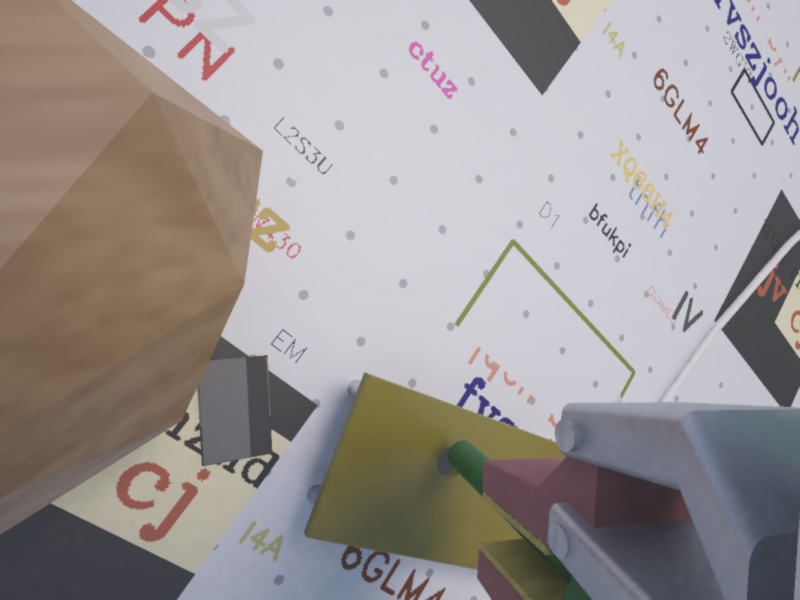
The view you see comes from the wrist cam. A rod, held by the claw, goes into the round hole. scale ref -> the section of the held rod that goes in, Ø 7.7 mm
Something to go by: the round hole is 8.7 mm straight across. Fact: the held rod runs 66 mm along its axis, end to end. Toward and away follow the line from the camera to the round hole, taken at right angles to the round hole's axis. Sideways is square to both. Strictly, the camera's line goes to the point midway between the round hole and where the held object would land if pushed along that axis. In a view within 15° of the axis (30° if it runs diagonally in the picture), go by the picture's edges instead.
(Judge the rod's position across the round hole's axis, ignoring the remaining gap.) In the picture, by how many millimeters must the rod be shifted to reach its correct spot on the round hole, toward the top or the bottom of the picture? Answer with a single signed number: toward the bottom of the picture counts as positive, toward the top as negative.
+3.3 mm
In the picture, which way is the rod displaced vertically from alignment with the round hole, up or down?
Up
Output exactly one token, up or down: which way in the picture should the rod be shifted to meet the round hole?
down
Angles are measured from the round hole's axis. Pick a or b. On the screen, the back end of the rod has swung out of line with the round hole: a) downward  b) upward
a
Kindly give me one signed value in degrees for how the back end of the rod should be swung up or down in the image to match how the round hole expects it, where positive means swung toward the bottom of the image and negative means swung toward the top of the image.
-8°
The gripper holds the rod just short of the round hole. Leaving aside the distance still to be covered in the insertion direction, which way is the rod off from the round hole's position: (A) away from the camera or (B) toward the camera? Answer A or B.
B
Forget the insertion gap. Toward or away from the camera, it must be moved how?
Away from the camera
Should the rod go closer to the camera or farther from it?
Farther
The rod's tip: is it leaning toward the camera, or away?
away
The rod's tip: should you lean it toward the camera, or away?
toward
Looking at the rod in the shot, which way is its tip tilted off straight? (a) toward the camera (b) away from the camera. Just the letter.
b
